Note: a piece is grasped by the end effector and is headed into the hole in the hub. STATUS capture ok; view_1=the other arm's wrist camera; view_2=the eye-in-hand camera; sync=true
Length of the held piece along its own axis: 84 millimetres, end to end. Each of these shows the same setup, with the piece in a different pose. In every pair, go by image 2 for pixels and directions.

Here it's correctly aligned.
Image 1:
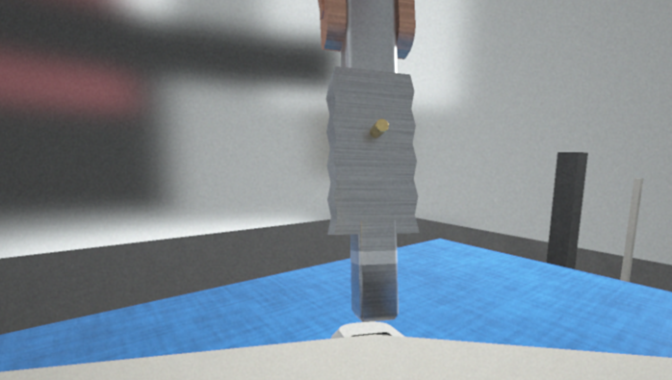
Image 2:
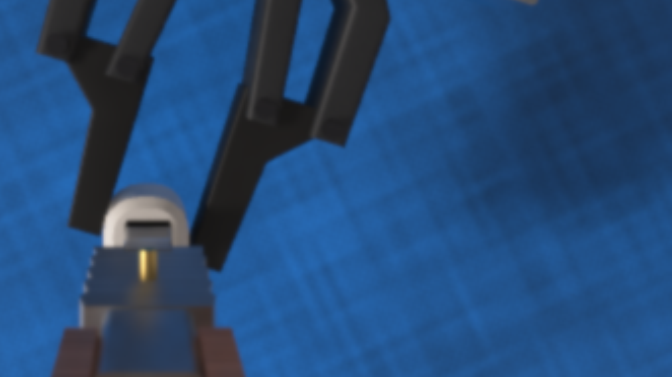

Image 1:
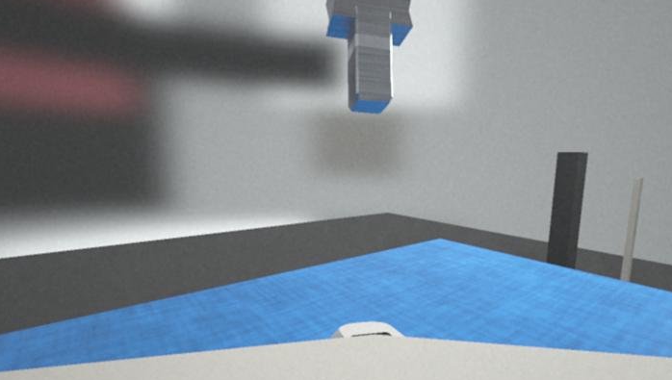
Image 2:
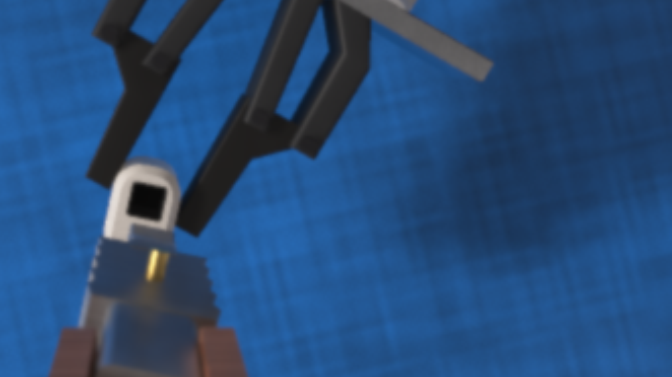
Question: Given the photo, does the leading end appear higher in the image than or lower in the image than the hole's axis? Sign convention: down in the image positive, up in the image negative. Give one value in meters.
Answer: 0.0000
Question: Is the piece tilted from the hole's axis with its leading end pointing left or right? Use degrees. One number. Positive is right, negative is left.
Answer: 0
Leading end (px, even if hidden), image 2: [148, 247]

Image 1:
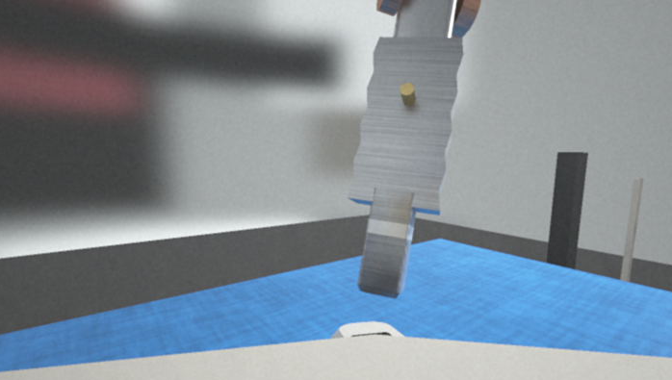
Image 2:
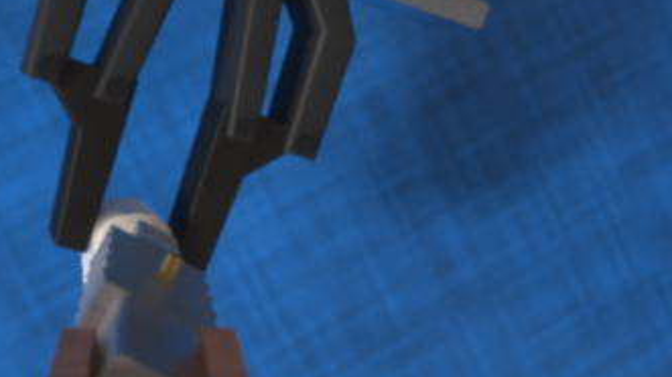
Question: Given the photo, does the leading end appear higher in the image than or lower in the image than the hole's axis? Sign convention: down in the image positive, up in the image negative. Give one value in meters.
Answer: -0.0051
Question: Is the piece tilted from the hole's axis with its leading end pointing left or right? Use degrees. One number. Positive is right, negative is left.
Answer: +11
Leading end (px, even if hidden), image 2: [148, 247]

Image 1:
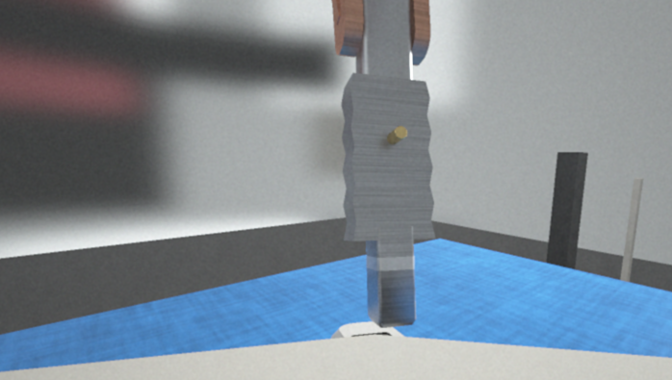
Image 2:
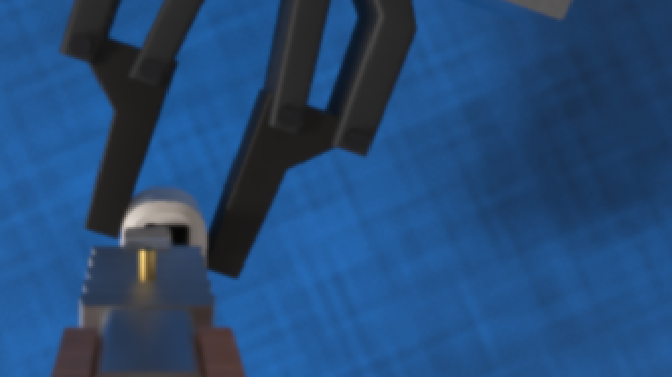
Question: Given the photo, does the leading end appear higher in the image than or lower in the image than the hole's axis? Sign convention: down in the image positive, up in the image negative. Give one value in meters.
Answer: -0.0005
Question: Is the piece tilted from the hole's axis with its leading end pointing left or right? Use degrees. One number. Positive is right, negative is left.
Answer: 0
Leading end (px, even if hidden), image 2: [147, 247]

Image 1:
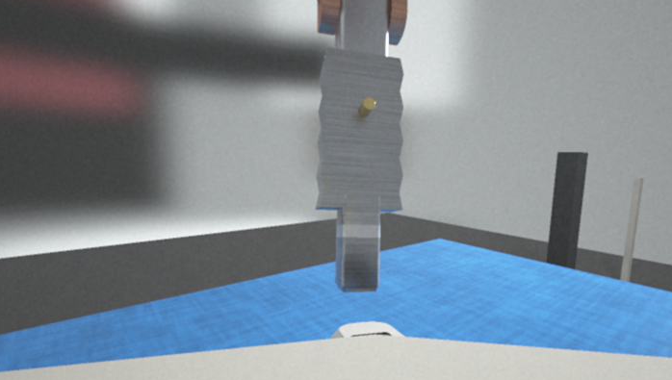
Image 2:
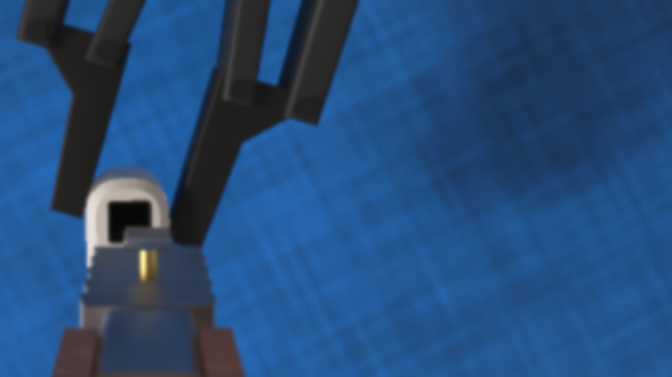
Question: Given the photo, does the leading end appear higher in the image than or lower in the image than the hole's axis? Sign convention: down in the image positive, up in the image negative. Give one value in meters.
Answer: +0.0031
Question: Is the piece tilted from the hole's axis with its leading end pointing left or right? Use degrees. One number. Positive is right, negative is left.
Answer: +2
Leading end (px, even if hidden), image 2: [148, 247]

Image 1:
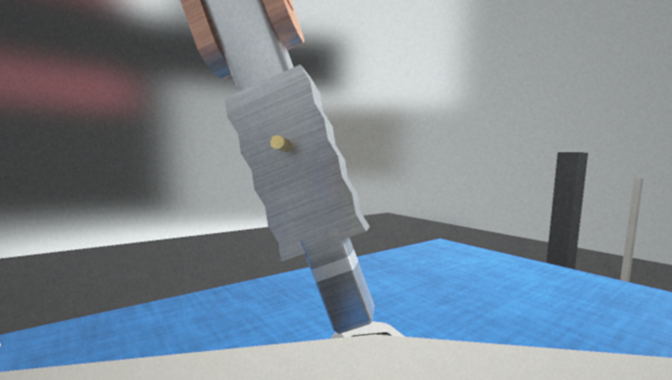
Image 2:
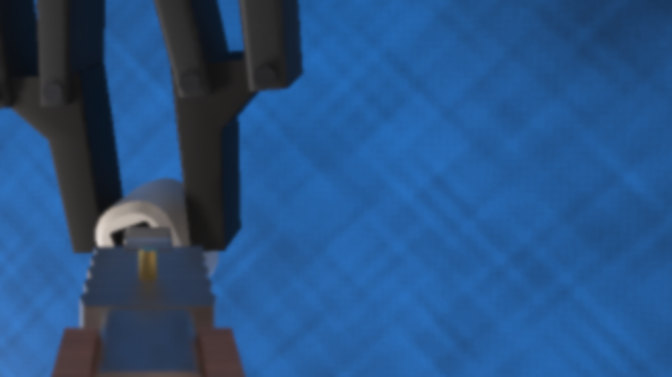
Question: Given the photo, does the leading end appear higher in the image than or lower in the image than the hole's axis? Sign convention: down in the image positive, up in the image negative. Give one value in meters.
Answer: -0.0018
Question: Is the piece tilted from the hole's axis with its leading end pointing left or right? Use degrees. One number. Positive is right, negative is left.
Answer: -18
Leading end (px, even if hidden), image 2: [148, 247]
